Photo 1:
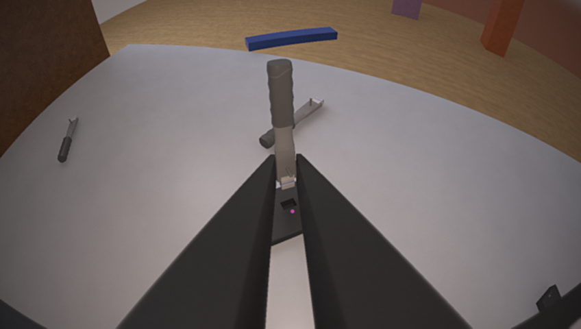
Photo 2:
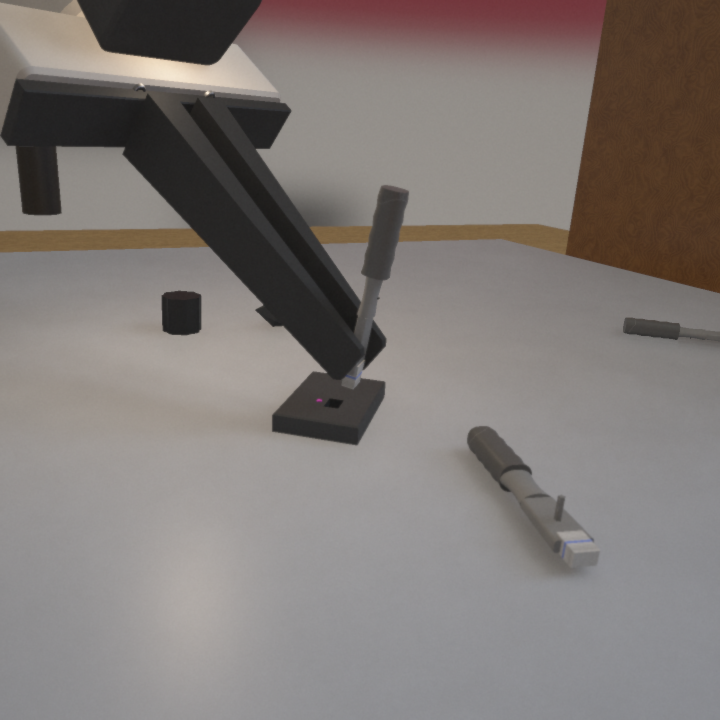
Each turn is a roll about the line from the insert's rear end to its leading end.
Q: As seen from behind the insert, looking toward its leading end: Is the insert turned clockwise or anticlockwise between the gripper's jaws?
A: anticlockwise

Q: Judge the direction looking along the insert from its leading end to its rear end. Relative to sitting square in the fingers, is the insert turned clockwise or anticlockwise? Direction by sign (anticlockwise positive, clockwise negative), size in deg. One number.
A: -18

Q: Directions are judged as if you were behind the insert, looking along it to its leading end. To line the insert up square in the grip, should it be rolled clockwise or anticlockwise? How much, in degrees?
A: 18° clockwise
